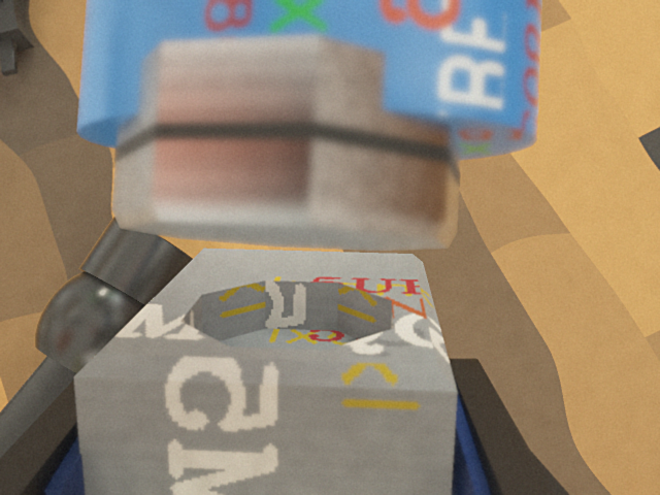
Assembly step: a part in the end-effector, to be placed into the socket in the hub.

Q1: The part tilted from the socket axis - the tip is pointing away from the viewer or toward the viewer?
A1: Toward

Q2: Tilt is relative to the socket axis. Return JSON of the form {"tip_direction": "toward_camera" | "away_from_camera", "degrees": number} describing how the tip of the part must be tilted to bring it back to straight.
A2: {"tip_direction": "away_from_camera", "degrees": 17}

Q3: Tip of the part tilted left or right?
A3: Left

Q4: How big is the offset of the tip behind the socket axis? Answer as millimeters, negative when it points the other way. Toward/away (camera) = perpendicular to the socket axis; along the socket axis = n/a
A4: -28.0

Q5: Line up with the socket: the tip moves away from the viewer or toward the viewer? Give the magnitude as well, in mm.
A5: Away, 28.0 mm

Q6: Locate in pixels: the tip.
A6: [289, 238]

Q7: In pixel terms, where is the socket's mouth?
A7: [291, 310]

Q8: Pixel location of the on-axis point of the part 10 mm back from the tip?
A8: [298, 84]

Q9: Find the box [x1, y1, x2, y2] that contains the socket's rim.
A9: [184, 280, 393, 349]

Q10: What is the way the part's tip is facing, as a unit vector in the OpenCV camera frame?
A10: [-0.05, 1.00, -0.06]

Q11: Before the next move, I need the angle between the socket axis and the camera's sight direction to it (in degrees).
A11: 71°

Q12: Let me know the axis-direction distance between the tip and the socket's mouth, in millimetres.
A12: 14.4 mm

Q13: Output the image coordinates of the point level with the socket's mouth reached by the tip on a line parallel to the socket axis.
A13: [289, 443]

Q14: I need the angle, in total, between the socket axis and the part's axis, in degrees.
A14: 17°
